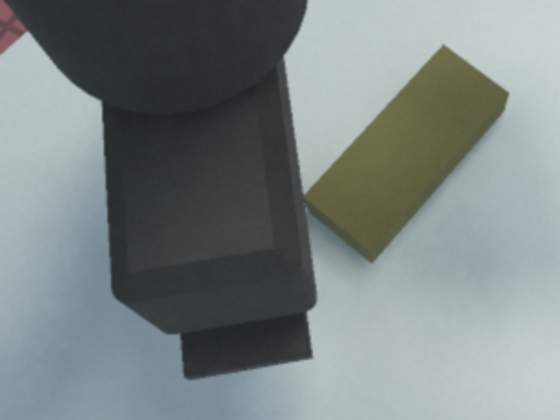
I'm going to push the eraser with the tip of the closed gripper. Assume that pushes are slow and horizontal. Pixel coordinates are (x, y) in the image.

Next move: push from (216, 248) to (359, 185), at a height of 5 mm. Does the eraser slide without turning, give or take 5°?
Yes
